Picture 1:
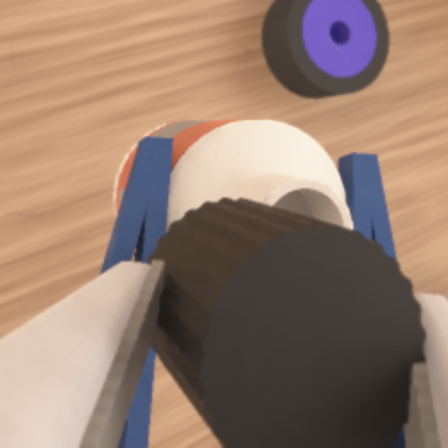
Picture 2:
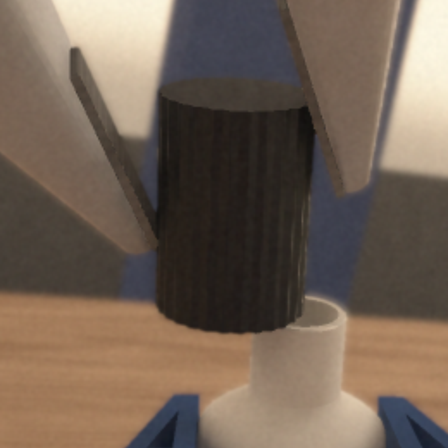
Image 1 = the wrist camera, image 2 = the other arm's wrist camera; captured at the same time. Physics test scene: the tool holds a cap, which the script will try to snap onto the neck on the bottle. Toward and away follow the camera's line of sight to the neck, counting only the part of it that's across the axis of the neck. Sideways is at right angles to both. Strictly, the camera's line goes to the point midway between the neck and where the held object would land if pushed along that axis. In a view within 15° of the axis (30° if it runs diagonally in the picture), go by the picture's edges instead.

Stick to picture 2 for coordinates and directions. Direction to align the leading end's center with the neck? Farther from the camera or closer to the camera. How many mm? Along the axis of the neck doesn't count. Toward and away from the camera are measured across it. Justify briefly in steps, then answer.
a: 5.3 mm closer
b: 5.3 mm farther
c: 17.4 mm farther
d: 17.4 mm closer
Picture 2: leading end at (229, 305), neck at (299, 311)
Picture 1: leading end at (227, 289), neck at (304, 234)
Let g be the gap along the axis, d the offset away from picture 2's camera, and s the offset to the right in picture 2
s ≈ -8.1 mm
In picture 2 it looks 0.2 mm out along the axis: 0.93 g + 0.37 d + 0.01 s = 0.2
In picture 1 it looks 6.9 mm across the axis (down is positive): -0.98 d - 0.21 s = 6.9
Solving: g = 2.4 mm, d = -5.3 mm
Answer: b
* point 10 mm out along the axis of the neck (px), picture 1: (342, 248)
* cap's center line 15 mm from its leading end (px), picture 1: (278, 324)
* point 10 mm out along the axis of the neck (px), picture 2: (305, 230)
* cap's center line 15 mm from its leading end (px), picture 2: (234, 175)
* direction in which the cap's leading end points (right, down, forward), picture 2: [-0.05, 0.91, 0.40]
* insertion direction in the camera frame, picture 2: [-0.05, 0.91, 0.40]
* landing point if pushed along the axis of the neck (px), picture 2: (228, 325)
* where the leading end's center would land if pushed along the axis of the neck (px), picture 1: (221, 284)
